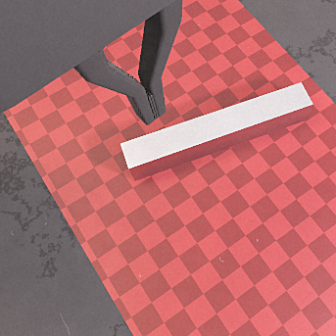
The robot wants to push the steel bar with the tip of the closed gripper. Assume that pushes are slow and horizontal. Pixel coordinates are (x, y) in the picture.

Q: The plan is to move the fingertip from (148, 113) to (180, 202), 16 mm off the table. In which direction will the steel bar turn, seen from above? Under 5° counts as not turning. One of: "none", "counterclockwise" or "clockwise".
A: counterclockwise
